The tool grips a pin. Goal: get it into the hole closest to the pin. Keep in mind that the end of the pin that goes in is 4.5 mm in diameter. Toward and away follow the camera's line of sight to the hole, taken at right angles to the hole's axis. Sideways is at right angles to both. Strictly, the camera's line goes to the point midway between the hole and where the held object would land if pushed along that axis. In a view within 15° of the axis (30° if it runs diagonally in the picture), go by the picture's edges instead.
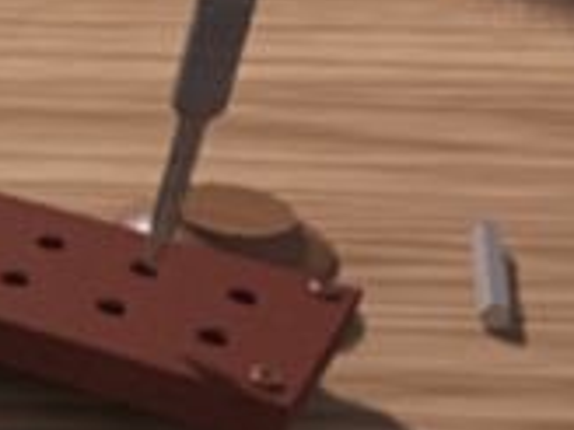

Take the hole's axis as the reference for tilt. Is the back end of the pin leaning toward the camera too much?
No
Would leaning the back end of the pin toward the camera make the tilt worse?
No
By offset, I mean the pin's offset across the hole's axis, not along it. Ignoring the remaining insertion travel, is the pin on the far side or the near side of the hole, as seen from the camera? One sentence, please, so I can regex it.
It is on the near side.
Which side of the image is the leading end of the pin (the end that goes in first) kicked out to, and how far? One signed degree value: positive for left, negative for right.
2°
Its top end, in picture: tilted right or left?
right
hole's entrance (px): [112, 307]
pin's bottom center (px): [151, 269]
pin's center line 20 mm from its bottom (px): [185, 147]
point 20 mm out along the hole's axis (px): [137, 198]
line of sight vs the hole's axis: 63 degrees
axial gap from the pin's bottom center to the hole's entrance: 9.3 mm
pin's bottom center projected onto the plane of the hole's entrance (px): [139, 318]
